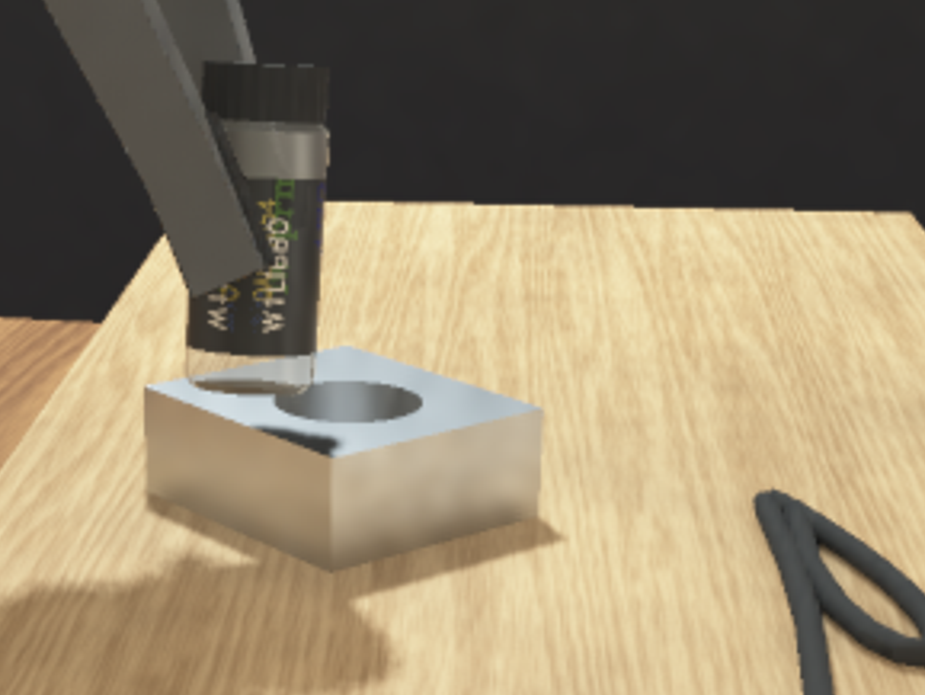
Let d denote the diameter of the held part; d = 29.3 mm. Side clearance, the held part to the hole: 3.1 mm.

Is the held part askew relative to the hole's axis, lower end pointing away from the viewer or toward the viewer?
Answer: Toward

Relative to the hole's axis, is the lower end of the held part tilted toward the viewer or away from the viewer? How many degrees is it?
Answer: 8 degrees toward

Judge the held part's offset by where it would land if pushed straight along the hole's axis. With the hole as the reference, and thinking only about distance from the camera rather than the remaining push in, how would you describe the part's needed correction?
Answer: Further from the camera

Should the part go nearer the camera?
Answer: No

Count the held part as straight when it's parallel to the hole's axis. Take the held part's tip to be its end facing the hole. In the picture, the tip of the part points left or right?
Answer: left

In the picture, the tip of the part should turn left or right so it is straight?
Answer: right
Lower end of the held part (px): x=248, y=387
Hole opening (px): x=347, y=401
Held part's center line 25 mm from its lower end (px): x=254, y=276
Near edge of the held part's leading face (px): x=247, y=395
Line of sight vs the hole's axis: 74 degrees
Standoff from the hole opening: 11.5 mm
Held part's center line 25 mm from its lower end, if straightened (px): x=248, y=278
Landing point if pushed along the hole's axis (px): x=248, y=435
